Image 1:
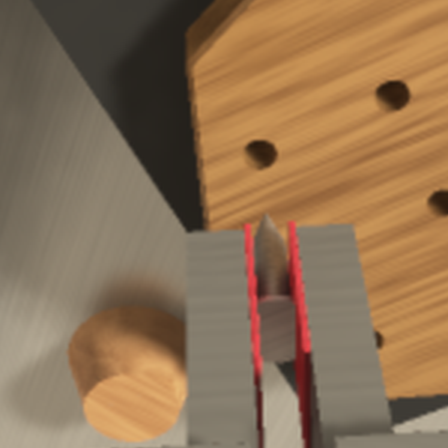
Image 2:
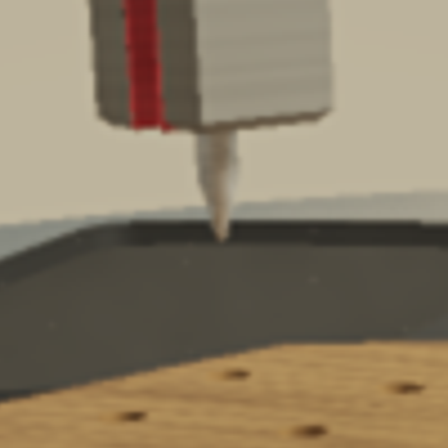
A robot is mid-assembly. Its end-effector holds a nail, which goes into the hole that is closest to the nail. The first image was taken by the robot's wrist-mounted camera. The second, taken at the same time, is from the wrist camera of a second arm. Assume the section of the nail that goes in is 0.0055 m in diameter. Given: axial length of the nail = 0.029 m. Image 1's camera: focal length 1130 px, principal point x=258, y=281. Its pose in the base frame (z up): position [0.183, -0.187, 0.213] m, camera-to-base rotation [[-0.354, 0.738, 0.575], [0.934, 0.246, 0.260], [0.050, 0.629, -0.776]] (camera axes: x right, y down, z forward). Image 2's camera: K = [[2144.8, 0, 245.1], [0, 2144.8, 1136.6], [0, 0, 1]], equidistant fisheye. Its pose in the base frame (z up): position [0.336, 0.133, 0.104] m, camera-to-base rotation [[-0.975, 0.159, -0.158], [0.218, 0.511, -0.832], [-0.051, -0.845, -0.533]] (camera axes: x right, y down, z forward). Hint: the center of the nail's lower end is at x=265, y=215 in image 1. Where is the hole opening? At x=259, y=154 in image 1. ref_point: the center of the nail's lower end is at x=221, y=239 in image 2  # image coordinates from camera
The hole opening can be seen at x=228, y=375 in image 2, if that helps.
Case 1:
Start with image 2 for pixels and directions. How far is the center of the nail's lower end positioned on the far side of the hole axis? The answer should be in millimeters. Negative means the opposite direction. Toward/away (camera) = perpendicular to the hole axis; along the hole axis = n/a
0.0
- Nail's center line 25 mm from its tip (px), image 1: x=274, y=315
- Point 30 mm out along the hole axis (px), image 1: x=269, y=260
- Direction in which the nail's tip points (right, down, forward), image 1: [-0.05, -0.62, 0.78]
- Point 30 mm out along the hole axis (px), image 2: x=215, y=150
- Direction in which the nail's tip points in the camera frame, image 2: [0.05, 0.85, 0.53]
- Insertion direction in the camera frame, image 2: [0.05, 0.84, 0.53]
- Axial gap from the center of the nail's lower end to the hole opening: 18.3 mm
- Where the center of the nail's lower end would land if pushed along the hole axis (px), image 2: x=228, y=374
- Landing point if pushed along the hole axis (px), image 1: x=259, y=154
